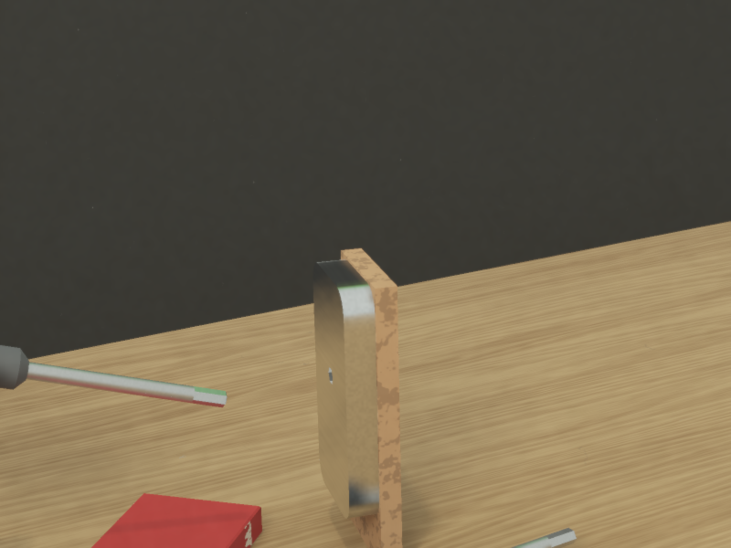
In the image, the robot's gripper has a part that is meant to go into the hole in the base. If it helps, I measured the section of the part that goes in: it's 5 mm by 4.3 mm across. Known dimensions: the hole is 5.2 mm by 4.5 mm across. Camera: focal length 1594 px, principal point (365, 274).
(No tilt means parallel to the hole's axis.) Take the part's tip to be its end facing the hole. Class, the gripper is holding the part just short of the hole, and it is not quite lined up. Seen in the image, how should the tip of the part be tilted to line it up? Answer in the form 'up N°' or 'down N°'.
up 15°

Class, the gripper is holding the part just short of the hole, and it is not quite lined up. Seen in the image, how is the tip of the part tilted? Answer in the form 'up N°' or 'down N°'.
down 15°

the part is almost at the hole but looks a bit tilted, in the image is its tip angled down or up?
its tip is angled down.

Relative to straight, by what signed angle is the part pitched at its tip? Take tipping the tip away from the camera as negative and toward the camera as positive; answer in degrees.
-7°

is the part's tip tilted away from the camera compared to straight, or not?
yes

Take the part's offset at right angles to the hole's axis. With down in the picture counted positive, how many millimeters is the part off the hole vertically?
3.3 mm

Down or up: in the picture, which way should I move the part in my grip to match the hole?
up

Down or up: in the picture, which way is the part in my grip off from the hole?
down
